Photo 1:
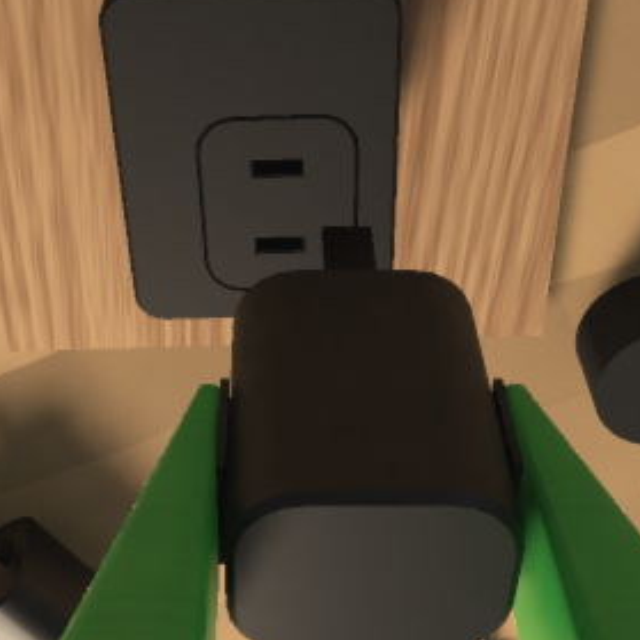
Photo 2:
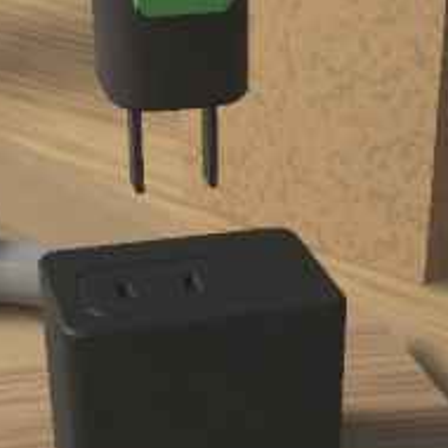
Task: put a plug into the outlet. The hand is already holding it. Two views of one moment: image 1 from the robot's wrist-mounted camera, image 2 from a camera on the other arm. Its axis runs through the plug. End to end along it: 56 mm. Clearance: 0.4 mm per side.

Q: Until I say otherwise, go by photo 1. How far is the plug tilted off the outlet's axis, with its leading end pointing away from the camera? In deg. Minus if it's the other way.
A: 0
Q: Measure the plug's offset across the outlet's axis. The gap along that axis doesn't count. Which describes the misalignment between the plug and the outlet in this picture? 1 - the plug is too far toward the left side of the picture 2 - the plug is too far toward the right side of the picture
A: 2
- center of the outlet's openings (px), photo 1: (279, 207)
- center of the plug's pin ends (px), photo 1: (344, 272)
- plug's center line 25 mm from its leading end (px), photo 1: (354, 388)
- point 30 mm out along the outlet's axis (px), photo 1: (281, 324)
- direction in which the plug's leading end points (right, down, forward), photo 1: [0.00, -0.64, 0.76]
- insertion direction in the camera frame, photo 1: [0.00, -0.64, 0.76]
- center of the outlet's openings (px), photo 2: (157, 285)
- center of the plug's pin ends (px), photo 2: (174, 185)
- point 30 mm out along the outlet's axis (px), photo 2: (150, 121)
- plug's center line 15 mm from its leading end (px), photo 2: (171, 96)
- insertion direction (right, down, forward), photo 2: [0.02, 0.82, 0.58]
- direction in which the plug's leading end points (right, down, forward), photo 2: [0.02, 0.82, 0.58]
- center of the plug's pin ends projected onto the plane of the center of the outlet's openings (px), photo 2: (177, 302)
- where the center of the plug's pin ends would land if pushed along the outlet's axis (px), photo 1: (336, 193)
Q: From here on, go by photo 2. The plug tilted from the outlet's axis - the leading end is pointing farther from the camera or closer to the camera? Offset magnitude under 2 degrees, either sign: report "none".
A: none
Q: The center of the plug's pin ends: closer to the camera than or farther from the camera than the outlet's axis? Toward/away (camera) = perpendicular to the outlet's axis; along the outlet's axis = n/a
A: closer
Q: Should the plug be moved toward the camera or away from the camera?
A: away from the camera
